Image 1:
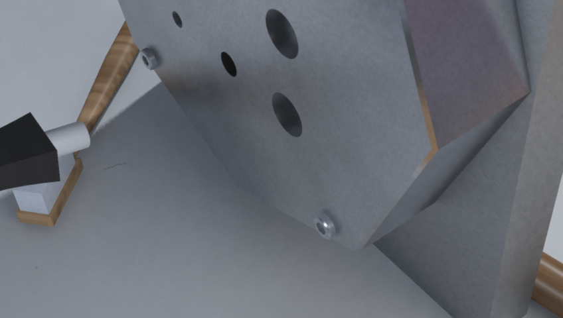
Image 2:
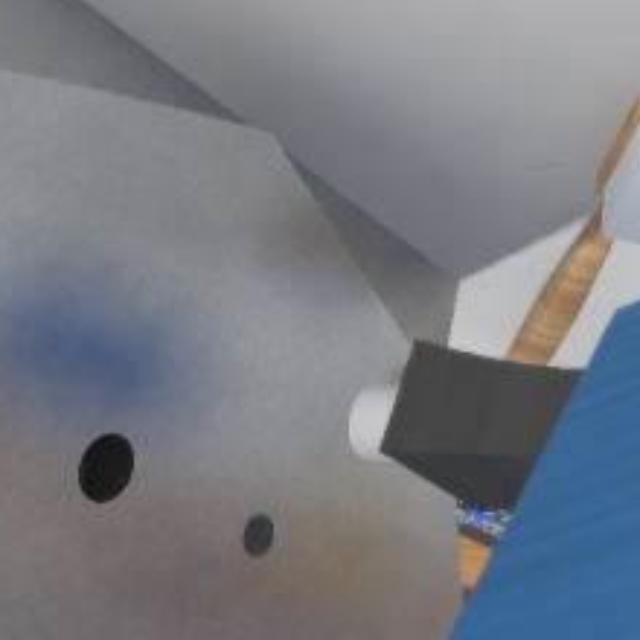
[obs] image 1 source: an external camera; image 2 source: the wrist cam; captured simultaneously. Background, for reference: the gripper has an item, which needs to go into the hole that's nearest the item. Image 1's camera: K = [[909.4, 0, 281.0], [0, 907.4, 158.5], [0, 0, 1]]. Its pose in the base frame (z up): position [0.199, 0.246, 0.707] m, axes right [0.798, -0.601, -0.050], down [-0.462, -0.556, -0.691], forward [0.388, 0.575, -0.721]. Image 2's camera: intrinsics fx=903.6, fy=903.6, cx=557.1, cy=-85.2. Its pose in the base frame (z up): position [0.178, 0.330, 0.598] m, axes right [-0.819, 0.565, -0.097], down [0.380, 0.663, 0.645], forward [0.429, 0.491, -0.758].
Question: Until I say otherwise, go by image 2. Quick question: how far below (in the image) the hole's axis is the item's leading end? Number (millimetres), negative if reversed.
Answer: 0
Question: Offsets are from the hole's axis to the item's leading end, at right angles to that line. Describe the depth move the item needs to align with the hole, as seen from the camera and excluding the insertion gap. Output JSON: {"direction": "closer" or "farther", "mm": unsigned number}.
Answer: {"direction": "closer", "mm": 2}
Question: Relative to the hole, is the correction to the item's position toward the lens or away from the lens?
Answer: Toward the lens
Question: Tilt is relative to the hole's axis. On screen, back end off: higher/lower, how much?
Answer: Lower, 10°
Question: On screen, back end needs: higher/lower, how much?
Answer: Higher, 10°
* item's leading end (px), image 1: (84, 133)
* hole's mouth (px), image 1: (228, 64)
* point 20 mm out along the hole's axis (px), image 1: (157, 100)
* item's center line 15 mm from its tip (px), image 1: (20, 154)
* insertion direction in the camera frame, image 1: [0.80, -0.46, 0.39]
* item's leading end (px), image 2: (372, 420)
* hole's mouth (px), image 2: (107, 467)
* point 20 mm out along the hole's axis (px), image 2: (227, 444)
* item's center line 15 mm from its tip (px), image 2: (500, 431)
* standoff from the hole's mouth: 38 mm
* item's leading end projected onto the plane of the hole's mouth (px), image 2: (120, 468)
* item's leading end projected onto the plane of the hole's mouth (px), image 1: (225, 62)
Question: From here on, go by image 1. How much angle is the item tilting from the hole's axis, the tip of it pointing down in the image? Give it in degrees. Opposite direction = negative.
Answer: +9
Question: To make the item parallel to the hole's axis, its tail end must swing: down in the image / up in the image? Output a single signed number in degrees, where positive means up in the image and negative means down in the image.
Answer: -9
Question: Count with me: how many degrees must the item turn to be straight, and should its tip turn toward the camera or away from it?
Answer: 4 degrees, toward the camera.
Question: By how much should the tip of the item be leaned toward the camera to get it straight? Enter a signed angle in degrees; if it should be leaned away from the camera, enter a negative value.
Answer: 4°
